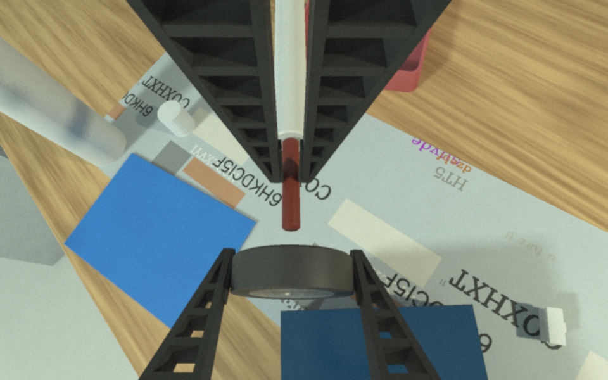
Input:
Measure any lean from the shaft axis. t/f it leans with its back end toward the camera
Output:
true
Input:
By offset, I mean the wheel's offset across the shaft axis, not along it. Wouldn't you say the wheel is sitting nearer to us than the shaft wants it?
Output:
No
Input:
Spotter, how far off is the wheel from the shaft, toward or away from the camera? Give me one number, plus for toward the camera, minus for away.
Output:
-8 mm
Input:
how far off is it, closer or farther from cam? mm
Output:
farther, 8 mm
